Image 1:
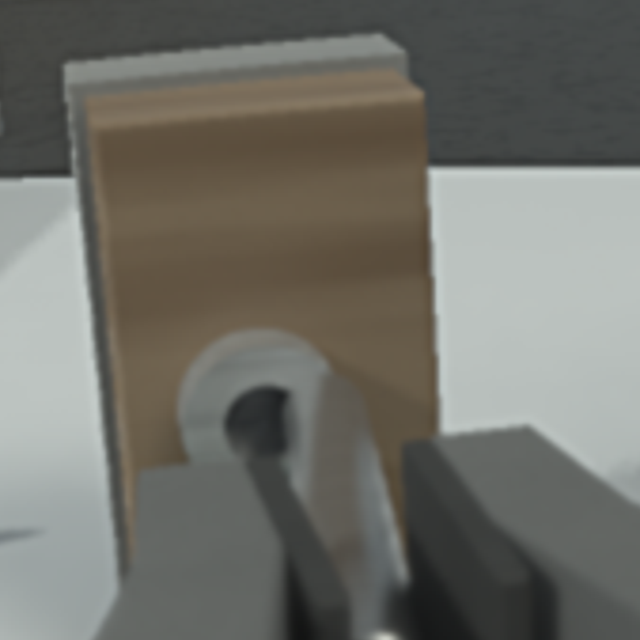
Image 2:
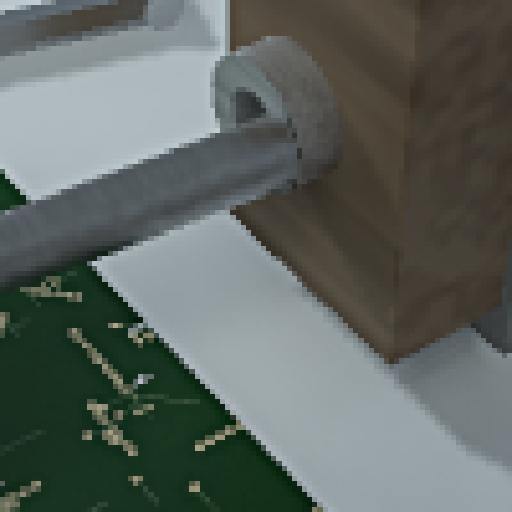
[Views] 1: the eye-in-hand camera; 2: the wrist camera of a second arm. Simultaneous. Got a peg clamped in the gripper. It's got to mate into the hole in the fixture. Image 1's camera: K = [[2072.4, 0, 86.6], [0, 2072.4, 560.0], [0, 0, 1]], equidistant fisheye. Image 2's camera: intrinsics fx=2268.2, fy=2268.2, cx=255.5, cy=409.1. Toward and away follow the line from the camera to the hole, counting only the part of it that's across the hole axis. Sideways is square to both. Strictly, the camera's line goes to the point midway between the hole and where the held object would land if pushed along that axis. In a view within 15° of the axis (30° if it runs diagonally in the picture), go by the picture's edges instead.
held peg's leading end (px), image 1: x=324, y=411
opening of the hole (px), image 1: x=266, y=425
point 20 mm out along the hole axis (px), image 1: x=296, y=500
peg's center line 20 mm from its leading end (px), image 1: x=338, y=486
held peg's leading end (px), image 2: x=282, y=148
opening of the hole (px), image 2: x=254, y=125
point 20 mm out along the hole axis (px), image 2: x=92, y=200
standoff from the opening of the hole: 0.5 mm
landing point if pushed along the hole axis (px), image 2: x=286, y=146
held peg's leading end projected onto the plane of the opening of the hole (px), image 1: x=324, y=409
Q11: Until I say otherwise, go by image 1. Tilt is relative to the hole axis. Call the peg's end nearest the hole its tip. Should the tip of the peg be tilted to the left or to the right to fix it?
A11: The tip should be tilted to the left.
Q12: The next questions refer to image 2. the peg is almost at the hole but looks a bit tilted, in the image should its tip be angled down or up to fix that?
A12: its tip should be angled up.
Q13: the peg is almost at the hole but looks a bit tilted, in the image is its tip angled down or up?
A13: its tip is angled down.
